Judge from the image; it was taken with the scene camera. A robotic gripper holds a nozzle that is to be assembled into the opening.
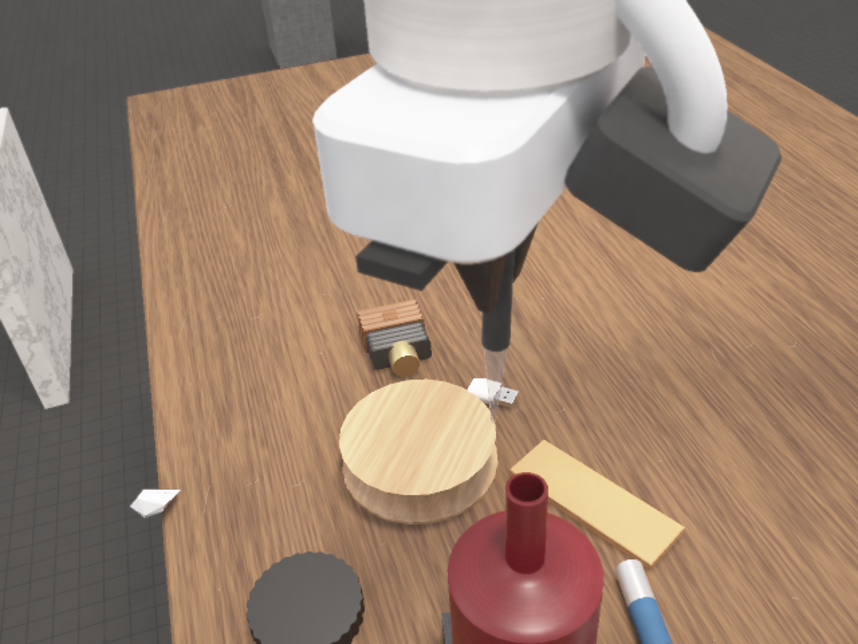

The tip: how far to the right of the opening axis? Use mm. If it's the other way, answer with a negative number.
-12.6
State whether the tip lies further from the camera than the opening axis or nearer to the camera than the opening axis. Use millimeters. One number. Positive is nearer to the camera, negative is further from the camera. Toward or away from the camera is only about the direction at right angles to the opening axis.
-29.4
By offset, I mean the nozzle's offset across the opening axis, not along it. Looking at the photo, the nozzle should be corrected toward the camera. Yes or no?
Yes
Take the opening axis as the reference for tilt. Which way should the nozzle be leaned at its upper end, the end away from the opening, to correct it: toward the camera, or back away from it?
Back away from it
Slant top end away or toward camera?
away
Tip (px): (493, 421)
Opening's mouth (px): (526, 487)
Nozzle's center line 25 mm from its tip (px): (494, 375)
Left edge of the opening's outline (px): (509, 487)
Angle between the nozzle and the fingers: 3 degrees
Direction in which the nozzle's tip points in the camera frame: [0.03, 0.74, 0.67]
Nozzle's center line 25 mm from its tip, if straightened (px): (492, 374)
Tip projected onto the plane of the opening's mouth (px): (493, 427)
